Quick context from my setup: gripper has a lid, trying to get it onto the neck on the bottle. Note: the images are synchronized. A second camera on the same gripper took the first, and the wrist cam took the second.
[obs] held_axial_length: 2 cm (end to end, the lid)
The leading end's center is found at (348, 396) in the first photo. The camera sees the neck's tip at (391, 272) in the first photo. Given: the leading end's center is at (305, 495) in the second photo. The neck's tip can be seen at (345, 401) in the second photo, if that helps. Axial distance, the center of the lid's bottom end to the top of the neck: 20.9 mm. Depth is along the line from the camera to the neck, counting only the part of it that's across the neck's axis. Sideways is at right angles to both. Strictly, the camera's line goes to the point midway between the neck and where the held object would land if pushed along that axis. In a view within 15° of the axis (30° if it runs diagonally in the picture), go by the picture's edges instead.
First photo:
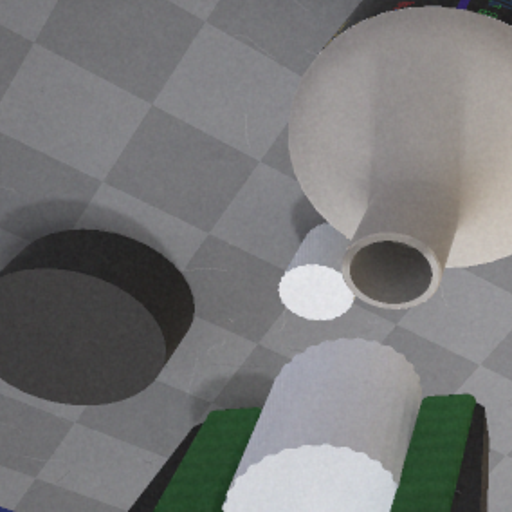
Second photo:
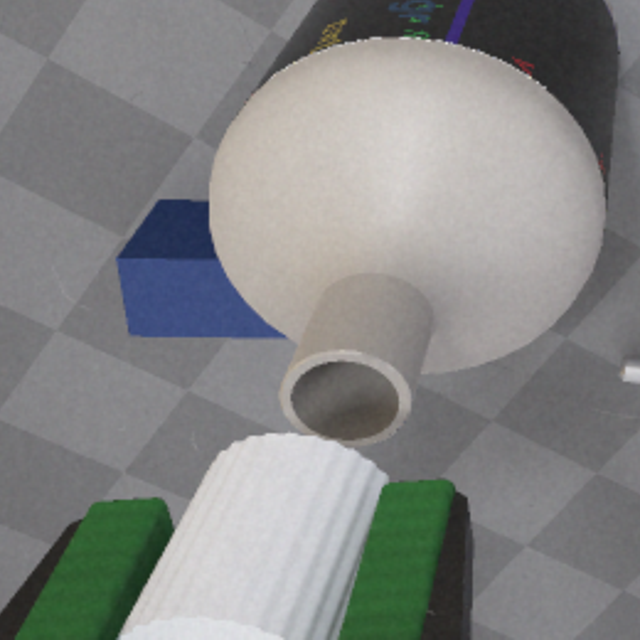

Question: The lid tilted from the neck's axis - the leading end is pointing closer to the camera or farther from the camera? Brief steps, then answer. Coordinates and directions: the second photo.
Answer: Leading end at (305, 495)
10 mm back along its center line: (268, 579)
If it were straight, that would be at (277, 573)
The difference has a component of 8.6 px farther from the camera
At about 6.56 px/mm, that's 8.6 / 6.56 = 1.3 mm
Its back end leans asin(1.3 / 10) = 7° that way, so its leading end points closer to the camera
Answer: Closer
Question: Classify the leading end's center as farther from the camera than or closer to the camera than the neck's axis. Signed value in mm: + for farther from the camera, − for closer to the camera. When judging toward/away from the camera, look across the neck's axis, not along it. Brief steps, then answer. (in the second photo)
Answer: The second photo: leading end at (305, 495), neck at (345, 401)
The first photo: leading end at (348, 396), neck at (391, 272)
Let g be the gap along the axis, d the offset away from the second photo's camera, and s the offset to the right in the second photo
s ≈ -0.7 mm
In the second photo it looks 10.6 mm out along the axis: 0.72 g + 0.69 d = 10.6
In the first photo it looks 19.0 mm out along the axis: 0.68 g - 0.73 d + 0.03 s = 19.0
Solving: g = 21.0 mm, d = -6.5 mm
Answer: -6.5
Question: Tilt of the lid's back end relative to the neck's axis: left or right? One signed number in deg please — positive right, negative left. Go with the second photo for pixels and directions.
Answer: -4
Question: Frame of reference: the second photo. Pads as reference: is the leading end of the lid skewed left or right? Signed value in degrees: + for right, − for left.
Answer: +6
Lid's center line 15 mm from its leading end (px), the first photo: (324, 476)
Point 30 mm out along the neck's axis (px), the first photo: (333, 416)
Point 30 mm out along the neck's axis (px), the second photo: (272, 606)
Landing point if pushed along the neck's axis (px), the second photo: (353, 365)
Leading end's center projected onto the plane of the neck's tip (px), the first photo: (385, 300)
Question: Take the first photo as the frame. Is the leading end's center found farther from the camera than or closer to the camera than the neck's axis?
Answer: Farther
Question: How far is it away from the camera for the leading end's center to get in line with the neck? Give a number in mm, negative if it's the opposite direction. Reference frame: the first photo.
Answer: -6.5
